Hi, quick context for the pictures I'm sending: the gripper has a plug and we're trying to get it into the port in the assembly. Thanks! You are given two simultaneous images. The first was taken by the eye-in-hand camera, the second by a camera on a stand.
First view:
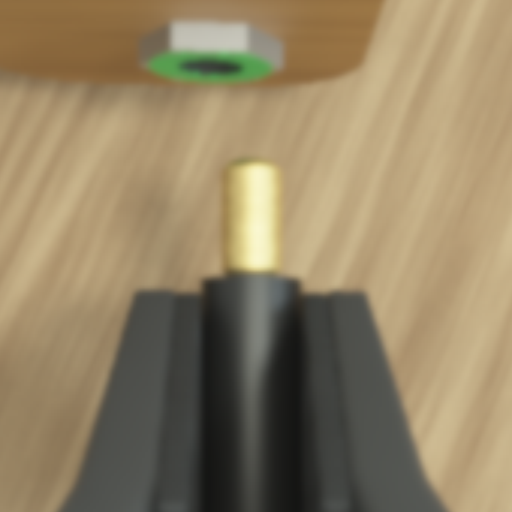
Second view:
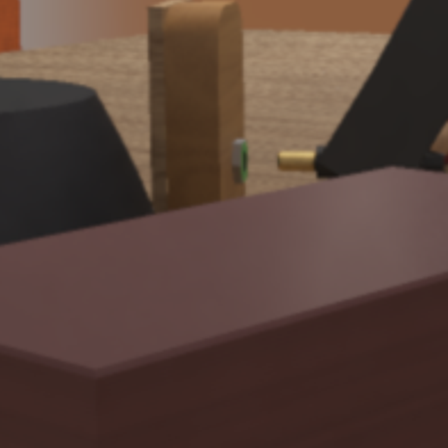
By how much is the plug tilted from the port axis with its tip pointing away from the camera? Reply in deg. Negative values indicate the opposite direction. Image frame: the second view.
0

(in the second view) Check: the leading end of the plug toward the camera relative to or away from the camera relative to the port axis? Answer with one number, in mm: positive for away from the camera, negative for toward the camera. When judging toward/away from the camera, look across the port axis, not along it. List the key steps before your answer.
The second view: tip at (278, 161), port at (244, 161)
The first view: tip at (251, 162), port at (211, 67)
Let g be the gap along the axis, d the offset away from the second view's camera, and s the offset downward in the second view
s ≈ -0.2 mm
In the second view it looks 9.3 mm out along the axis: 0.98 g + 0.18 d = 9.3
In the first view it looks 3.7 mm across the axis (right is positive): 0.99 d - 0.13 s = 3.7
Solving: g = 8.8 mm, d = 3.7 mm
So: 3.7
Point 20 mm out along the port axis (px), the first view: (210, 281)
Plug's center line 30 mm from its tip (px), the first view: (251, 484)
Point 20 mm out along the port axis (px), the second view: (316, 163)
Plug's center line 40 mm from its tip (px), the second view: (423, 164)
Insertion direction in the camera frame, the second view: [-0.96, 0.01, 0.28]
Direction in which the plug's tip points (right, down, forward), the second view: [-0.96, 0.01, 0.28]
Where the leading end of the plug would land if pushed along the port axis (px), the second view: (247, 160)
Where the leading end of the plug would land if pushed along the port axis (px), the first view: (251, 69)
